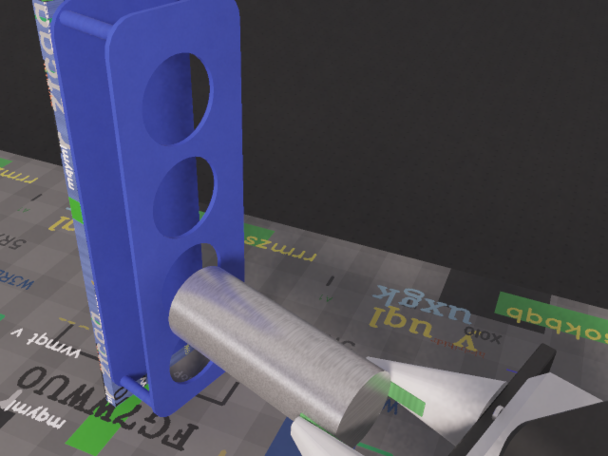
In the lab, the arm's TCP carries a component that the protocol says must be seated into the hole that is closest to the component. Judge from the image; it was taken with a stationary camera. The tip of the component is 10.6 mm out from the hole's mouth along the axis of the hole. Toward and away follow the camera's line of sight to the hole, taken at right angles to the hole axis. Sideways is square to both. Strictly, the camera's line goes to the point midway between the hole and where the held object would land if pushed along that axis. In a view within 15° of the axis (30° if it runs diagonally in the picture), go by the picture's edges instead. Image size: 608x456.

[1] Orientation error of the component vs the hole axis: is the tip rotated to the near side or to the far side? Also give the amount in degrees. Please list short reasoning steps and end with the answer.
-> Tip at (199, 301)
50 mm back along its center line: (295, 366)
If it were straight, that would be at (299, 361)
The difference has a component of 0.3 px to the near side
At about 1.21 px/mm, that's 0.3 / 1.21 = 0.2 mm
Its back end leans asin(0.2 / 50) = 0° that way
=> 0°

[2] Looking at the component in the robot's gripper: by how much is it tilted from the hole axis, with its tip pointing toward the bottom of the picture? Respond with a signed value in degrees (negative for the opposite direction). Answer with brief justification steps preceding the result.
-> Tip at (199, 301)
50 mm back along its center line: (295, 366)
If it were straight, that would be at (299, 361)
The difference has a component of 6.7 px toward the bottom of the picture
At about 2.88 px/mm, that's 6.7 / 2.88 = 2.3 mm
Its back end leans asin(2.3 / 50) = 3° that way, so its tip points toward the top of the picture
=> -3

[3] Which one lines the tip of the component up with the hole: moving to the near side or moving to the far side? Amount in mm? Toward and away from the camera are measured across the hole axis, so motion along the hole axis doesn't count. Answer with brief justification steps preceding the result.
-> Tip at (199, 301), hole at (192, 280)
Gap along the axis ≈ 10.6 mm
Pushed straight in, it lands at (181, 290)
Its miss has a component of 4.6 px to the near side
Scale that way ≈ 1.49 px/mm
Offset = 4.6 / 1.49 = 3.1 mm
=> far side, 3.1 mm
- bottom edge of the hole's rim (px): (171, 315)
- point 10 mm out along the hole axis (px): (210, 290)
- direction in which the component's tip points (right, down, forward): [-0.76, -0.40, 0.51]
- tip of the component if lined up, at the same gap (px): (211, 291)
